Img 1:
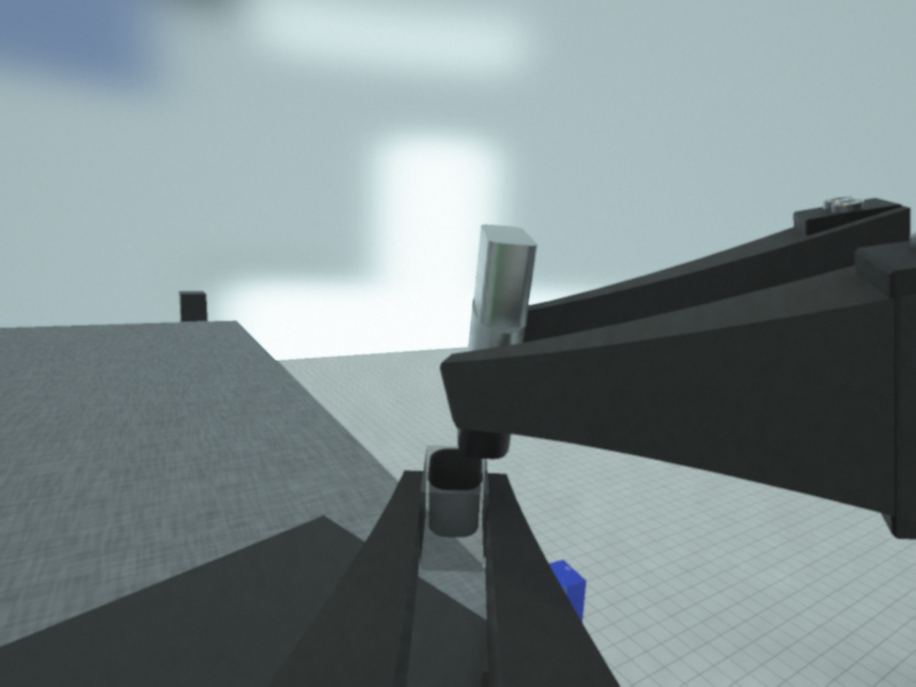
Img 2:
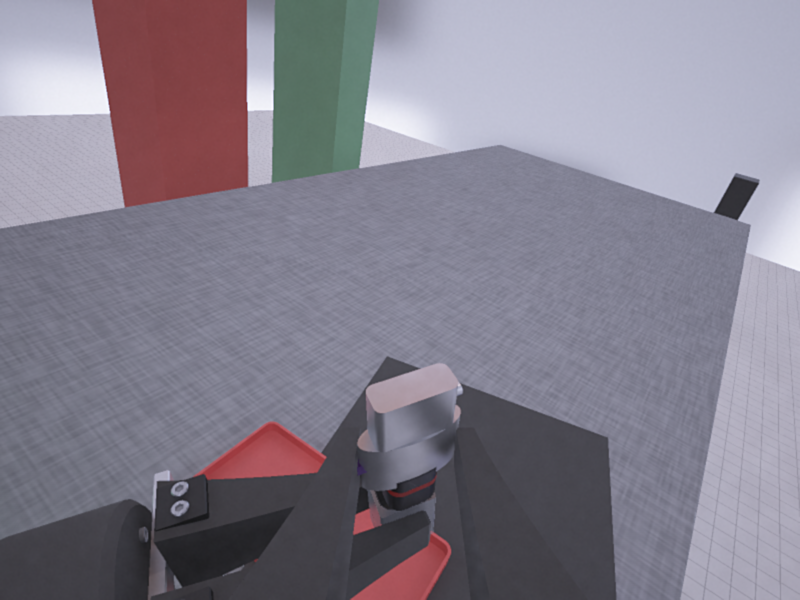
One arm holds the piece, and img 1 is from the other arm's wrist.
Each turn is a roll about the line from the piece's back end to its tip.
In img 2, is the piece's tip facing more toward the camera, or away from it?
Away
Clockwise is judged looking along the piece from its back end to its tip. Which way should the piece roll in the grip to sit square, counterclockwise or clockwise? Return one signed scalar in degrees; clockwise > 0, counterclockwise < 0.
25
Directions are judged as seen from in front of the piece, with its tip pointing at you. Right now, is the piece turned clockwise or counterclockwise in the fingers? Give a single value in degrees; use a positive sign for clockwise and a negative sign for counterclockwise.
25
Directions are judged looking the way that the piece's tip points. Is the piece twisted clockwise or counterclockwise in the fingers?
Counterclockwise
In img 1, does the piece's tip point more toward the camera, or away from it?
Away
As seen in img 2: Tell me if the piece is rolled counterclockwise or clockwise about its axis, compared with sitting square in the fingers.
Counterclockwise
